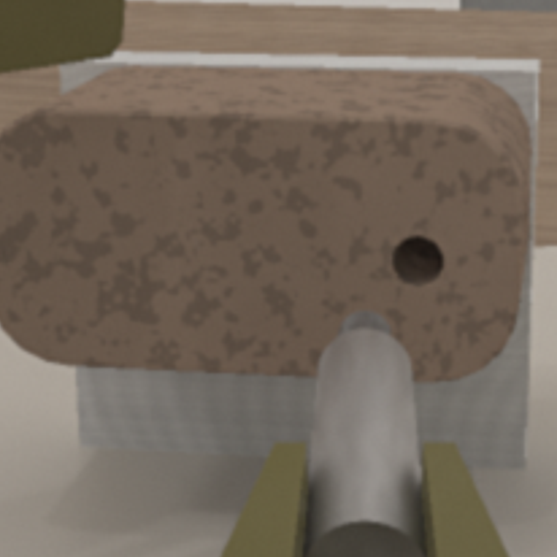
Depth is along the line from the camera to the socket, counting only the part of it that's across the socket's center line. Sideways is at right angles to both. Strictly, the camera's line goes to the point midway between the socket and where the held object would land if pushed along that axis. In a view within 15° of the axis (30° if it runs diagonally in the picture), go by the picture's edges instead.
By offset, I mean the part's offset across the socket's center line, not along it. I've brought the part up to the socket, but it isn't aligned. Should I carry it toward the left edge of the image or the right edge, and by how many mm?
The right edge, 2.5 mm

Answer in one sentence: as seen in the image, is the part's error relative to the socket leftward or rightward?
Its error is leftward.

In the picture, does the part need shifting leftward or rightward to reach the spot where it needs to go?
It needs shifting rightward.

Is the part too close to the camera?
No.

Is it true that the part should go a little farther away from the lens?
No

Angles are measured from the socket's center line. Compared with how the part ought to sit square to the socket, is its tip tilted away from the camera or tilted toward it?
Away from the camera

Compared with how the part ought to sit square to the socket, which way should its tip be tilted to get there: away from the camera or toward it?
Toward it

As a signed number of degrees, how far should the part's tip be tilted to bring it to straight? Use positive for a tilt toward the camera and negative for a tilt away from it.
+2.8°

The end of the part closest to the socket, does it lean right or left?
It leans left.

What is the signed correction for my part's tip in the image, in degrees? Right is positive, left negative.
7.1°
